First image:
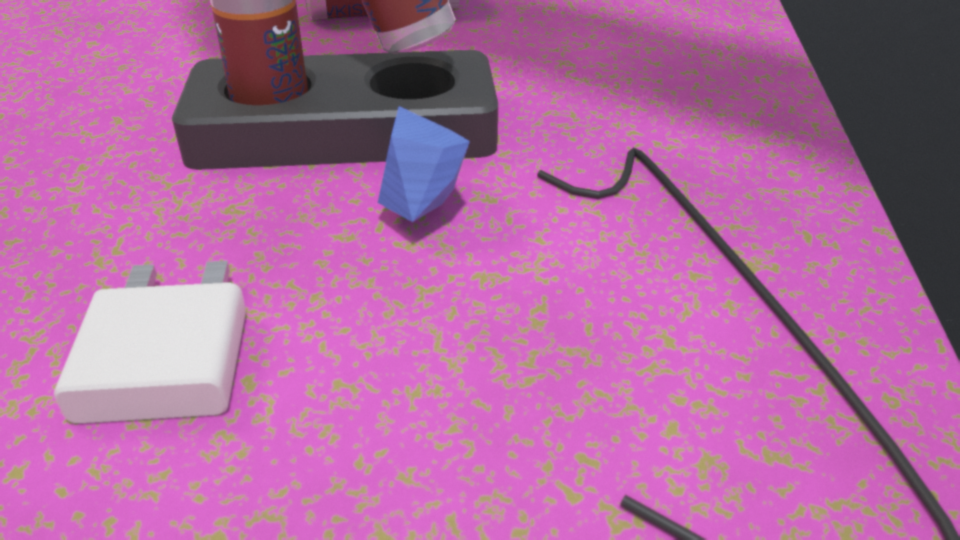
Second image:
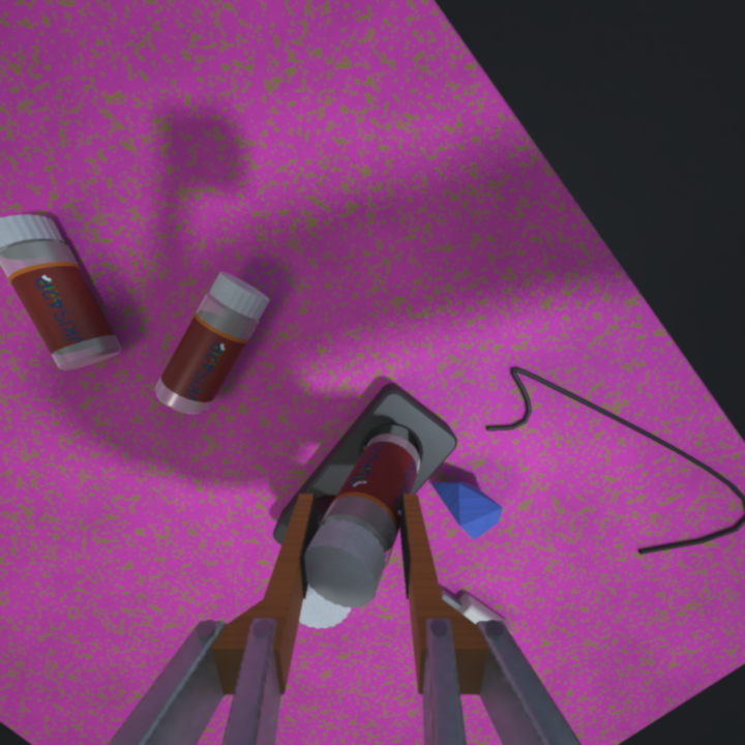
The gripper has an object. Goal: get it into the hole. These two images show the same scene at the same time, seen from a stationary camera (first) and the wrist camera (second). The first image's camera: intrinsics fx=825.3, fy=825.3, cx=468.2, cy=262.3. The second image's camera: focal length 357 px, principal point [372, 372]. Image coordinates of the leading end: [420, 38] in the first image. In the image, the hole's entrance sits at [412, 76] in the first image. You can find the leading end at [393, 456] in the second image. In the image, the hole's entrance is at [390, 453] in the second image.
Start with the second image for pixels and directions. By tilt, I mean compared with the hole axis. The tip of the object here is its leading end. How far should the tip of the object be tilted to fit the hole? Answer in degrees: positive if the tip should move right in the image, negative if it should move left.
-20°

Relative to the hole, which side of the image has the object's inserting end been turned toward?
Right

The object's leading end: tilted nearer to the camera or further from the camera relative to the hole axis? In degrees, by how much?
7° nearer

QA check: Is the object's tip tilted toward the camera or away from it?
The tip is tilted 7° toward the camera.

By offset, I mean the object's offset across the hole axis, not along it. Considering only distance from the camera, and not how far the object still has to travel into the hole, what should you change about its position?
Move it farther from the camera

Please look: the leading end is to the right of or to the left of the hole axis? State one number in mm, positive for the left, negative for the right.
-1.0

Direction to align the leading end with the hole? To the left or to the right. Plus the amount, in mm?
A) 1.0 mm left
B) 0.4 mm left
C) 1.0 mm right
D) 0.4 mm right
A
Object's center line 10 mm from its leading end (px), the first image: [410, 13]
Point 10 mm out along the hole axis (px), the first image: [411, 52]
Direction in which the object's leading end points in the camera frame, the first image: [0.35, 0.80, 0.49]
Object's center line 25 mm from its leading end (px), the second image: [379, 485]
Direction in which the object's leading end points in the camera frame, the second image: [0.31, -0.35, 0.89]
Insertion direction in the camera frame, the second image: [-0.02, -0.19, 0.98]
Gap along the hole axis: 14.6 mm
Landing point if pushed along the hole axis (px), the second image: [391, 445]
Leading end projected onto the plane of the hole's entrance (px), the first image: [421, 73]
